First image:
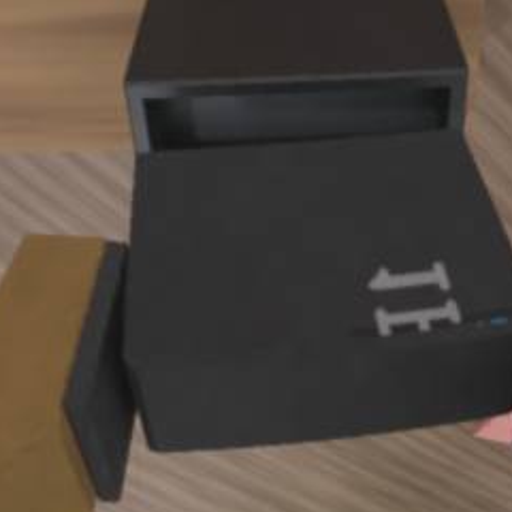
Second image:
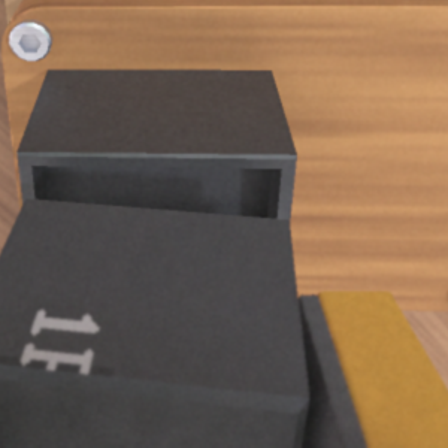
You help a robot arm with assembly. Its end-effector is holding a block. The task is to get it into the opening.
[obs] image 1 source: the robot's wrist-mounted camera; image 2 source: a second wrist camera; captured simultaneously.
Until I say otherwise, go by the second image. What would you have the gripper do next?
Swing the block's back end 5° right, pivoting on its leading end. Then push it straight in.

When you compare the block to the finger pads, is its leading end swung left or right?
right
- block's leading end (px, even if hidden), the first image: [300, 188]
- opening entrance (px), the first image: [299, 147]
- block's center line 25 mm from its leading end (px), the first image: [333, 377]
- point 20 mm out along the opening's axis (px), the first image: [304, 275]
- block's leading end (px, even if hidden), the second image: [154, 248]
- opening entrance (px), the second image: [155, 211]
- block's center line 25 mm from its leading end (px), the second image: [127, 414]
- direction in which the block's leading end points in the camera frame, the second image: [0.13, -0.45, 0.89]
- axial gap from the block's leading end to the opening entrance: 7.5 mm
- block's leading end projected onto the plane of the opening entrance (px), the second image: [155, 212]
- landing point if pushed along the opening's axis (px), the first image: [298, 145]

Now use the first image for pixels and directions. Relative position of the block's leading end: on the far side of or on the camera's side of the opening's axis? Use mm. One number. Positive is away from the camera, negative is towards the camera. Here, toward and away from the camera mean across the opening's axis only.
-0.2
